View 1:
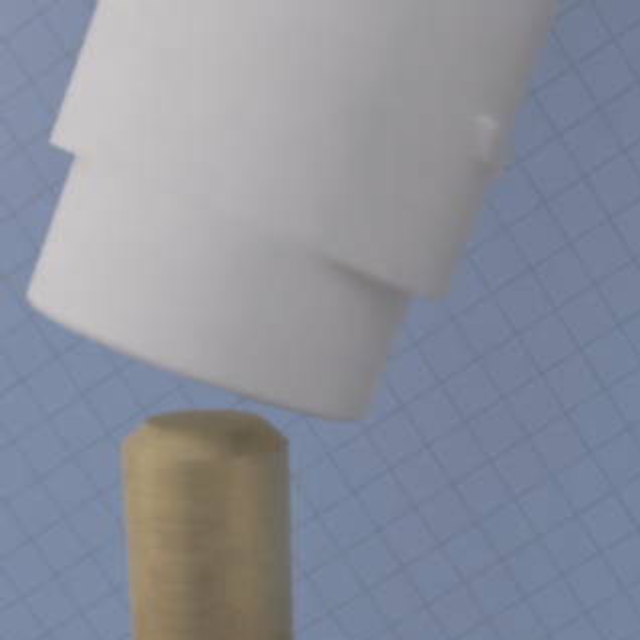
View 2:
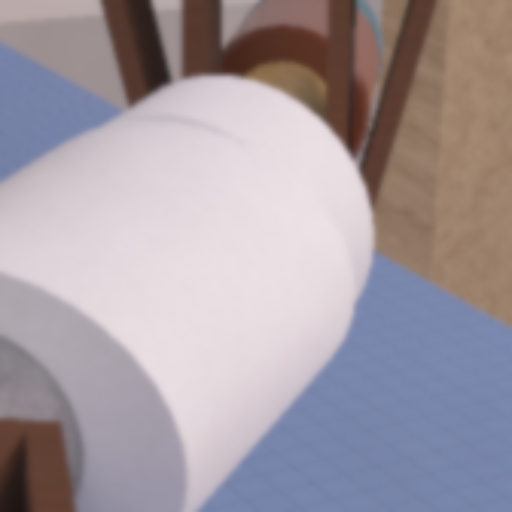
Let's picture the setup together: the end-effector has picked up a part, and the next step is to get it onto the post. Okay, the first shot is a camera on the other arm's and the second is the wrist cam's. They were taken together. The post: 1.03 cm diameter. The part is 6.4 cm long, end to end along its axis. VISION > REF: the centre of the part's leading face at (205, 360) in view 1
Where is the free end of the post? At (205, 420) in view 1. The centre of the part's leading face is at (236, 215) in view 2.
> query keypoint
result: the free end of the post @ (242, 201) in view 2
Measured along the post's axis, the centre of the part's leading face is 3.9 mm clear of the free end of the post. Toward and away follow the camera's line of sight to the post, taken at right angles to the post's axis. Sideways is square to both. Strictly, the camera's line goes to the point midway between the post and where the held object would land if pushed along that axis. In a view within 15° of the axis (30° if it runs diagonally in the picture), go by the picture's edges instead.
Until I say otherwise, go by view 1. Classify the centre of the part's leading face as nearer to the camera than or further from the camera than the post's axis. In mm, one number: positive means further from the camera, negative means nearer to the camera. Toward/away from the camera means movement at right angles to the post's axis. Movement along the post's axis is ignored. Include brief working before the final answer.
View 1: leading end at (205, 360), post at (205, 420)
View 2: leading end at (236, 215), post at (242, 201)
Let g be the gap along the axis, d the offset away from view 1's camera, and s the offset to the right in view 1
s ≈ 0.1 mm
In view 1 it looks 3.8 mm out along the axis: 0.98 g + 0.2 d = 3.8
In view 2 it looks 0.1 mm across the axis (right is positive): 0.71 d - 0.7 s = 0.1
Solving: g = 3.8 mm, d = 0.2 mm
Answer: 0.2
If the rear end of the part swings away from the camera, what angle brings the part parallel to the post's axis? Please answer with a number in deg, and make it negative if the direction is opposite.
-1
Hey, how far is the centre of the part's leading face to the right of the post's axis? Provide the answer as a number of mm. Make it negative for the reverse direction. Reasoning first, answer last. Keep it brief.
Leading end at (205, 360), post at (205, 420)
Gap along the axis ≈ 3.9 mm
Pushed straight on, it lands at (207, 419)
Its miss has a component of 1.7 px to the right
Scale that way ≈ 16.34 px/mm
Offset = 1.7 / 16.34 = 0.1 mm
Answer: 0.1
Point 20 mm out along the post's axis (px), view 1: (192, 97)
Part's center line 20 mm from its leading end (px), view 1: (314, 64)
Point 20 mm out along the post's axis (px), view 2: (210, 271)
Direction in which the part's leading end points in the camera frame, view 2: [0.35, -0.32, 0.88]
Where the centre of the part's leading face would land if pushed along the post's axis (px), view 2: (242, 203)
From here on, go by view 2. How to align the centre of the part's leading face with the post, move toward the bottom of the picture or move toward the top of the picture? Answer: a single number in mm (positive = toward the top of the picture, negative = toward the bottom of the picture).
0.2
